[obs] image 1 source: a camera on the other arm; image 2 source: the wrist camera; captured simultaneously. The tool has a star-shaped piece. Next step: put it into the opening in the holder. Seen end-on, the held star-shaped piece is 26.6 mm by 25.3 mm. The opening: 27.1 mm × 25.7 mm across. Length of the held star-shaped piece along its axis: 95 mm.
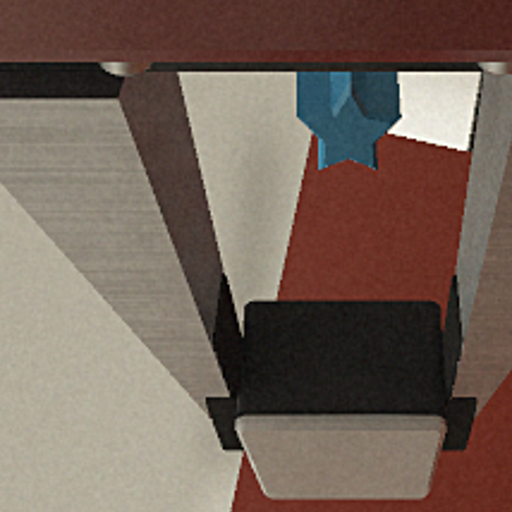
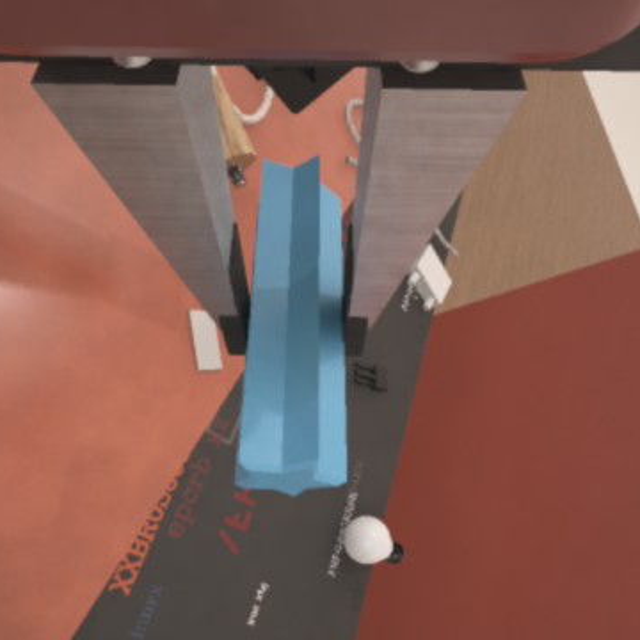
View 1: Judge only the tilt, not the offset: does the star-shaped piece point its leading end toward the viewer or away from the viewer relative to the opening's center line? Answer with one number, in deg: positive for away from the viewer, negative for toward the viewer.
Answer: 0.3
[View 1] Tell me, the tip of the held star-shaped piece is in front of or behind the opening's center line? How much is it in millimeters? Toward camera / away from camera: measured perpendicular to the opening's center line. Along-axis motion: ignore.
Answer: Behind, 3 mm
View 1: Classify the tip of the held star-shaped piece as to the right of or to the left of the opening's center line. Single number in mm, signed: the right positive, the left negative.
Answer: 0
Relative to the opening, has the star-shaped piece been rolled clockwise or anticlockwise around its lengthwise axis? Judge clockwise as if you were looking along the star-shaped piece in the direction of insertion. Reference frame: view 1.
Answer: Clockwise
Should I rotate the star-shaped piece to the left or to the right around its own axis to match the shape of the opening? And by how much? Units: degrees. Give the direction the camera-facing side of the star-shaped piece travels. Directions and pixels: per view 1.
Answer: Right, 15.3°
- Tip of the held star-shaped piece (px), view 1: (349, 136)
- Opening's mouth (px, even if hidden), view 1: (345, 354)
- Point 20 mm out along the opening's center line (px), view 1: (346, 279)
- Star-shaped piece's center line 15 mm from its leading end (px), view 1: (347, 94)
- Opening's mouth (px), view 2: (300, 45)
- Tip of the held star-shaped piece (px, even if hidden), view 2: (296, 187)
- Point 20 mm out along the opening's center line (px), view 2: (297, 80)
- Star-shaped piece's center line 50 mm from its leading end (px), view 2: (292, 319)
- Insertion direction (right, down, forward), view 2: [0.04, -0.92, 0.39]
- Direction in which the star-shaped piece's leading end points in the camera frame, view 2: [0.01, -0.91, 0.42]
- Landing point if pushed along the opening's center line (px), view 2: (306, 53)
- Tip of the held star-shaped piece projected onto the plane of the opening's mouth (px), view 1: (346, 363)
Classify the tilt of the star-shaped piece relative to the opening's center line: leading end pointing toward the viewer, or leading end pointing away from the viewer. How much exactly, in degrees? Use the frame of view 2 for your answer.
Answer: Away, 2.0°
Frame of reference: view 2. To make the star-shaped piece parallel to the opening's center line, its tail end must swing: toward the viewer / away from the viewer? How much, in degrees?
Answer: Away, 2.0°
